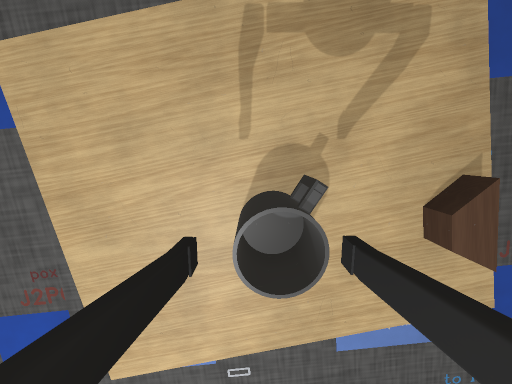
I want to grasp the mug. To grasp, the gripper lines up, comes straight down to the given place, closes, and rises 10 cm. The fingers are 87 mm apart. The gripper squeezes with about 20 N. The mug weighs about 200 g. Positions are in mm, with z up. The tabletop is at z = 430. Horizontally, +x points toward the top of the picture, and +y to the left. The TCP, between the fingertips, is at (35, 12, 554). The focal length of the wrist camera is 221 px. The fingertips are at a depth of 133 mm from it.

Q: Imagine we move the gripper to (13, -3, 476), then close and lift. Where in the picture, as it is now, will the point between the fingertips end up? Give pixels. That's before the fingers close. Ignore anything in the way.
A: (278, 237)

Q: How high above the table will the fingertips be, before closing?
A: 46 mm

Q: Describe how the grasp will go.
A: It's held firmly, and lifts cleanly.

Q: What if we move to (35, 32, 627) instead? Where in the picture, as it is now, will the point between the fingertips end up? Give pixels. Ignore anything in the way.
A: (217, 361)

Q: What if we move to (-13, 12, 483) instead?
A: (263, 265)
